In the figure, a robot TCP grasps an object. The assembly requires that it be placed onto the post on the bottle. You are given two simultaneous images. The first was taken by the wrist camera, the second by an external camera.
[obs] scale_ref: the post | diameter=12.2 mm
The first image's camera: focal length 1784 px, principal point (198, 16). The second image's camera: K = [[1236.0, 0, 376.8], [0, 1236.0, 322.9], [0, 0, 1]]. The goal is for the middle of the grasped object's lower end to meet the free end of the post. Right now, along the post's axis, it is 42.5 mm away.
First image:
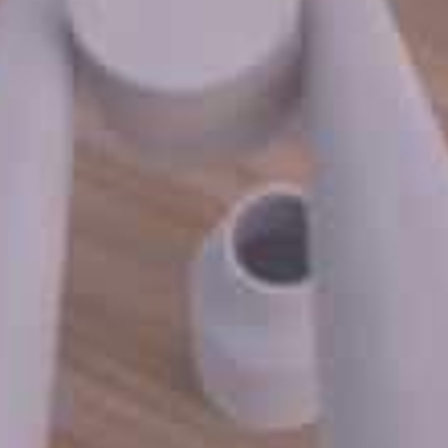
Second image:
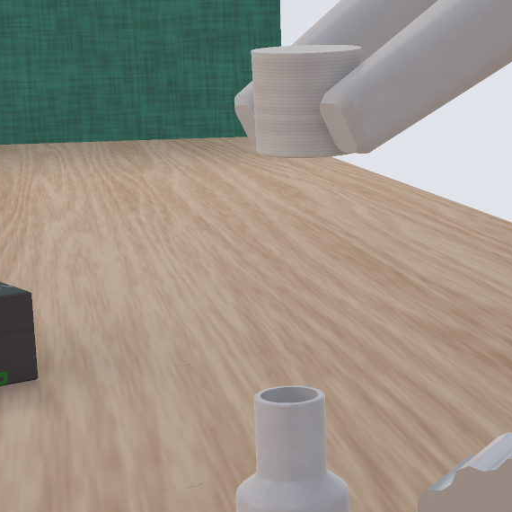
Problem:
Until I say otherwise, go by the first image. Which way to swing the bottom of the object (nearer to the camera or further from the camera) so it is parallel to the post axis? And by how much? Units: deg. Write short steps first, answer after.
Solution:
Bottom at (195, 78)
10 mm back along its center line: (187, 21)
If it were straight, that would be at (192, 28)
The difference has a component of 6.5 px further from the camera
At about 11.8 px/mm, that's 6.5 / 11.8 = 0.6 mm
Its upper end leans asin(0.6 / 10) = 3° that way, so its bottom points nearer to the camera
So: Further, 3°

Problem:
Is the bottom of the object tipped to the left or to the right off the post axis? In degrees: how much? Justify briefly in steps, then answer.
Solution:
Bottom at (195, 78)
10 mm back along its center line: (187, 21)
If it were straight, that would be at (192, 28)
The difference has a component of 5.7 px to the left
At about 12.96 px/mm, that's 5.7 / 12.96 = 0.4 mm
Its upper end leans asin(0.4 / 10) = 2° that way, so its bottom points to the right
So: Right, 2°

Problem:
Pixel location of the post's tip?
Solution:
(280, 238)

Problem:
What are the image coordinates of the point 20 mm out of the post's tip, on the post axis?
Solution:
(285, 173)

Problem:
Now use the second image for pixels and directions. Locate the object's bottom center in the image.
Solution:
(310, 149)

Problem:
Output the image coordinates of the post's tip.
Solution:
(289, 394)

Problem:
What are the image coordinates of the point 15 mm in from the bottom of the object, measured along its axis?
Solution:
(306, 54)

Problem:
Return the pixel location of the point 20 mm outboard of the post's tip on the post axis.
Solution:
(286, 280)

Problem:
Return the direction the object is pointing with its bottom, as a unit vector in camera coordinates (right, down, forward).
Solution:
[0.03, 0.96, 0.29]

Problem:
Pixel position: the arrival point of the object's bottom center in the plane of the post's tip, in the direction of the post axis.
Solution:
(317, 404)

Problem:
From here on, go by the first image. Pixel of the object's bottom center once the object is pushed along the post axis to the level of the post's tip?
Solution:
(204, 237)
